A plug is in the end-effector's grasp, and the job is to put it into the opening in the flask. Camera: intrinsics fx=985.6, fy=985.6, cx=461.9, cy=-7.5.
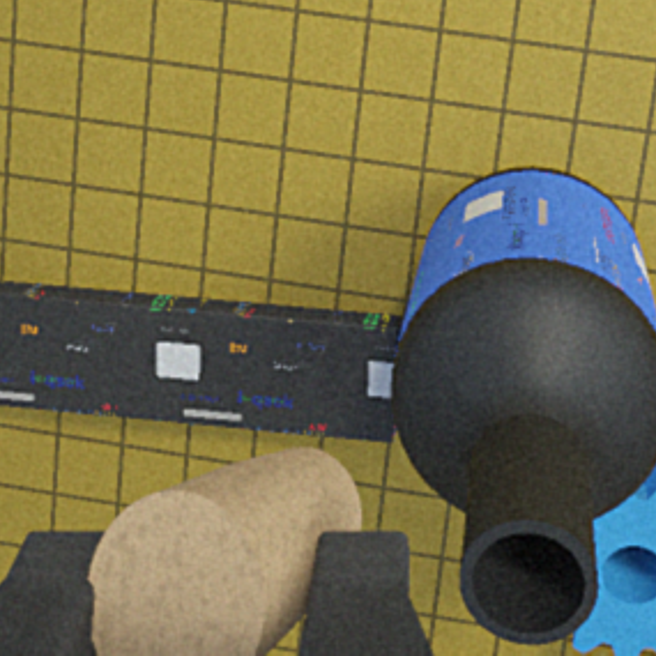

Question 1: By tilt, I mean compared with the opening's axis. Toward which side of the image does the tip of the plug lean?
Right

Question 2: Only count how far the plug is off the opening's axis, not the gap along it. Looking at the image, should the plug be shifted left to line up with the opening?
No

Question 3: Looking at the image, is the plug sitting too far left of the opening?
Yes

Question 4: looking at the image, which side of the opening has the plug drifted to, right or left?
left

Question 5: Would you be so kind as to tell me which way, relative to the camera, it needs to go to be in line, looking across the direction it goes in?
Away from the camera

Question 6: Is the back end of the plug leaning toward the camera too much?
Yes
